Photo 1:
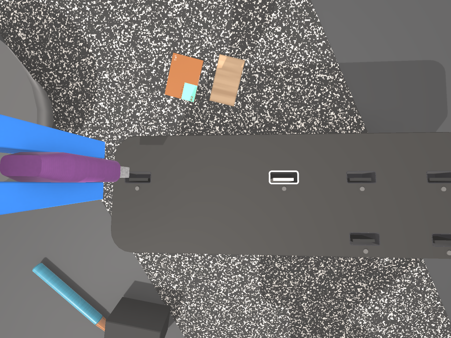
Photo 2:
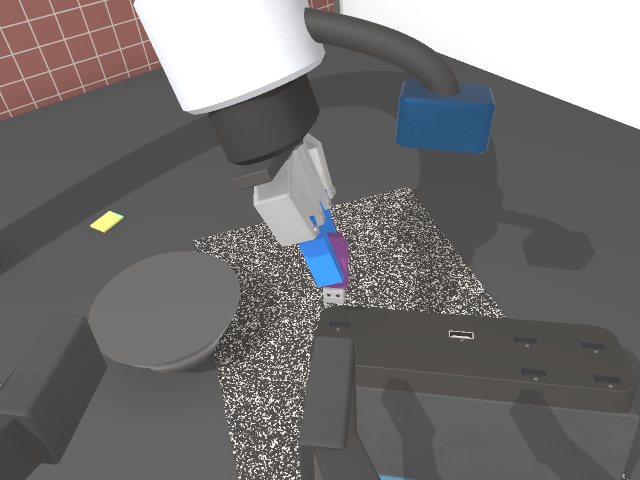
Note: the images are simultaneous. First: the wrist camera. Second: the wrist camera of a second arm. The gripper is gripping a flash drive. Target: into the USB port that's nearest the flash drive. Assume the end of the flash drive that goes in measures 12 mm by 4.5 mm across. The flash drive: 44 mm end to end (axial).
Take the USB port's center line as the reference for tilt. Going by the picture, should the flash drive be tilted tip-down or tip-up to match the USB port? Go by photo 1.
tip-down
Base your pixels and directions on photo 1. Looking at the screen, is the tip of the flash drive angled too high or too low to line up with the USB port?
Too high
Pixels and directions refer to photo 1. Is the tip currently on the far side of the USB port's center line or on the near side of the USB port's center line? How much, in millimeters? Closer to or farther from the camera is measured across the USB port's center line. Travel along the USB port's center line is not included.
Far side, 3.2 mm
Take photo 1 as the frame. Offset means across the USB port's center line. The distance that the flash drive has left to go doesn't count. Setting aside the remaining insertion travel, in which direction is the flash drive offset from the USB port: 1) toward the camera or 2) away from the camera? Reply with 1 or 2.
2
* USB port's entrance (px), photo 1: (137, 177)
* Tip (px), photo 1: (115, 172)
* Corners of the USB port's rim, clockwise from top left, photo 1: (125, 172), (150, 172), (150, 182), (125, 182)
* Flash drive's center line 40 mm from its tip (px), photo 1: (35, 166)
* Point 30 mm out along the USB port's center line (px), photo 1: (102, 172)
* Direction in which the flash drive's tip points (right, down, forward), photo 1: [0.07, 0.05, 1.00]
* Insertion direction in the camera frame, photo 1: [0.07, 0.10, 0.99]
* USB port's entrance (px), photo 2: (339, 324)
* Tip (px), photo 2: (334, 301)
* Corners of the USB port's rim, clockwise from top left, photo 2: (329, 321), (350, 322), (349, 327), (328, 325)
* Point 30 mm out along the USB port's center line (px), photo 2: (338, 280)
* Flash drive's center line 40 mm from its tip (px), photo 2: (332, 241)
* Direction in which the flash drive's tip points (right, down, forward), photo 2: [0.03, 0.88, 0.48]
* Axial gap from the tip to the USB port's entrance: 15.1 mm
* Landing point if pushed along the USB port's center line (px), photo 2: (334, 322)
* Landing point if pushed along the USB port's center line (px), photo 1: (132, 175)
